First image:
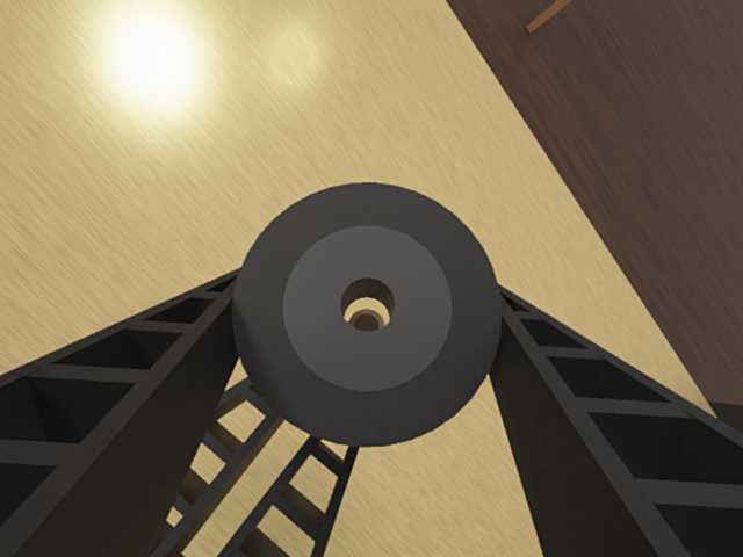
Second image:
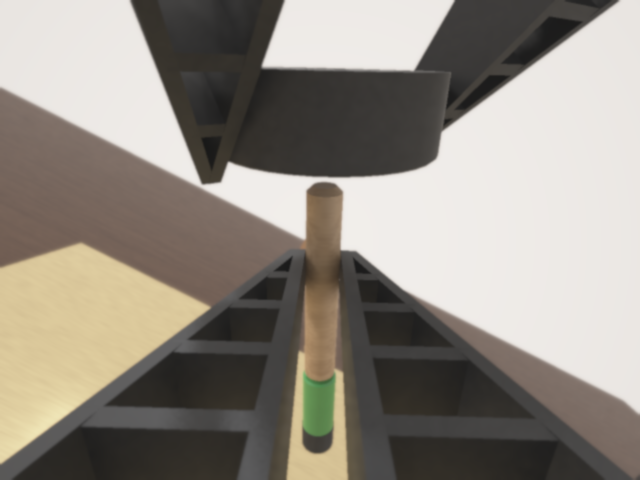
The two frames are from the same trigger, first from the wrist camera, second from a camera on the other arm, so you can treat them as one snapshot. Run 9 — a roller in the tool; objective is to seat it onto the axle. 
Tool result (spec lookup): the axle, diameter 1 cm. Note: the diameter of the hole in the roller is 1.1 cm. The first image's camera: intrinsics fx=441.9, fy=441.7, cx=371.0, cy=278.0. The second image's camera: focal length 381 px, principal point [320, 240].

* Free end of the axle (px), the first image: [366, 326]
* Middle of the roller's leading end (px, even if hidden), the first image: [366, 319]
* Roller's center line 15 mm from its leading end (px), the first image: [367, 307]
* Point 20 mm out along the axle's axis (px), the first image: [367, 311]
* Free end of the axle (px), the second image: [325, 185]
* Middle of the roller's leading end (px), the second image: [326, 149]
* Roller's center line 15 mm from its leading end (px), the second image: [327, 85]
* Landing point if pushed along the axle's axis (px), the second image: [325, 185]
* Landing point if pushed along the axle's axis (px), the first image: [366, 326]
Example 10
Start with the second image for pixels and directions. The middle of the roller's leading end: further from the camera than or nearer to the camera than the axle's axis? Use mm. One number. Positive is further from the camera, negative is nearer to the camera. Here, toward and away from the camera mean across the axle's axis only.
0.0
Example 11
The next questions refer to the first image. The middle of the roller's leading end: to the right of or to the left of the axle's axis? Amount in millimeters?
0.0 mm
